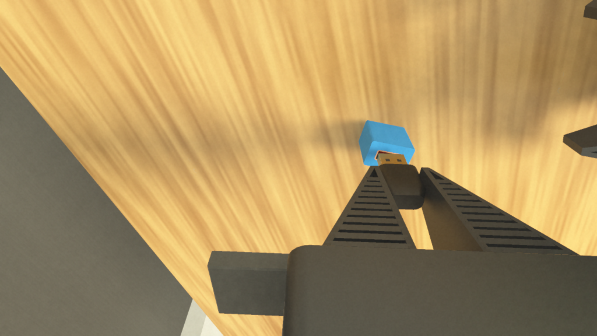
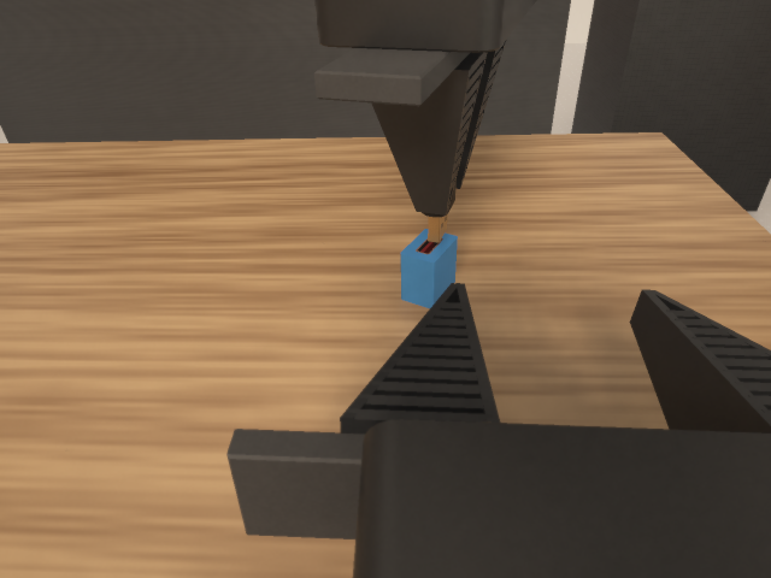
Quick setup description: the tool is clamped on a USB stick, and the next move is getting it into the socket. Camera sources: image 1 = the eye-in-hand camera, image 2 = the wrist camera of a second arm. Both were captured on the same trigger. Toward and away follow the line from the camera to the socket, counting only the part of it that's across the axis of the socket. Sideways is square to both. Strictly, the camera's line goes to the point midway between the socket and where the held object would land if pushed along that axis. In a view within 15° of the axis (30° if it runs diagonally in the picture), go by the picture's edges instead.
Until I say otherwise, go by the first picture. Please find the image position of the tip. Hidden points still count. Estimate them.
(390, 157)

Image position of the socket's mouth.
(388, 157)

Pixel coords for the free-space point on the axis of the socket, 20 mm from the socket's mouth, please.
(397, 182)

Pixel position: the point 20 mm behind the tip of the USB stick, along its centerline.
(399, 183)

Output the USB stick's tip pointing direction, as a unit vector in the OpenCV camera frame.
[0.04, -0.59, 0.81]

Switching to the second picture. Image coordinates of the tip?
(437, 234)

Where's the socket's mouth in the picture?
(429, 244)

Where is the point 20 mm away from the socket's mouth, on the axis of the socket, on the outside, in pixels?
(430, 197)

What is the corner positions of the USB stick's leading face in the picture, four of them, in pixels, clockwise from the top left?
(435, 226), (447, 228), (439, 243), (427, 241)

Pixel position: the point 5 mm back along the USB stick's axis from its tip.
(437, 223)

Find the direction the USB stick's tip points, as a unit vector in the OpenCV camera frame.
[0.04, 0.81, 0.58]

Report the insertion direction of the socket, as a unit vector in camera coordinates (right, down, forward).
[0.04, 0.81, 0.58]

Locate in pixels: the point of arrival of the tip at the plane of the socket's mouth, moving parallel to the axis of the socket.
(437, 244)

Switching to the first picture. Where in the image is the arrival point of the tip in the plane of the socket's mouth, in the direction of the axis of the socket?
(388, 152)

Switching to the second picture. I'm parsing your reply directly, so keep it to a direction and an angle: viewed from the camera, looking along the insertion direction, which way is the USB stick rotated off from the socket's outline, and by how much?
counterclockwise 11°

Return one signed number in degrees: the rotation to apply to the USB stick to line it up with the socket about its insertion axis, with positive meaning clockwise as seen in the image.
11

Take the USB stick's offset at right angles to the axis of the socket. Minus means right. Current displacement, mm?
-3.0 mm

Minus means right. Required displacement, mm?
3.0 mm

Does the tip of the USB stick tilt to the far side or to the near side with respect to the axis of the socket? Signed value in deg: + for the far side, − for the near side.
0

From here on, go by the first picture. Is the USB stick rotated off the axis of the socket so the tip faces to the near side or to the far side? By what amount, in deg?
0°
